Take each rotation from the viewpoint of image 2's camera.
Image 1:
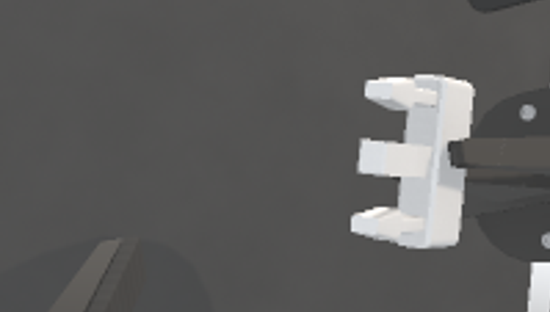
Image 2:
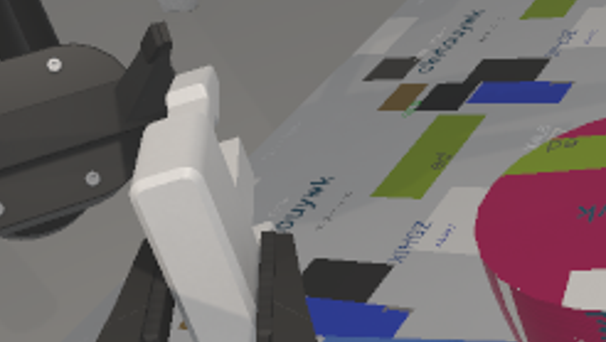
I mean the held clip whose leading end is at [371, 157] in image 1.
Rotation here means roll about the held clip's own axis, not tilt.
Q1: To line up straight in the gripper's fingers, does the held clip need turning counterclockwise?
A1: No
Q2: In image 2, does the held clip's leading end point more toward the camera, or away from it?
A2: Away
